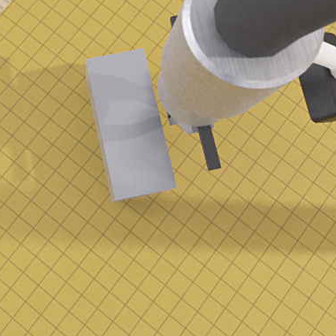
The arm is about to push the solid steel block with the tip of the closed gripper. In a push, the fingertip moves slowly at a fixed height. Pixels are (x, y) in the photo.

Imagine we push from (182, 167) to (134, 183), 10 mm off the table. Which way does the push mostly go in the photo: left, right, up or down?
left

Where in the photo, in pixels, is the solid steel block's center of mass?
(127, 128)

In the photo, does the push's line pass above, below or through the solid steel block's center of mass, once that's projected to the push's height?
Below it

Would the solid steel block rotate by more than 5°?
Yes
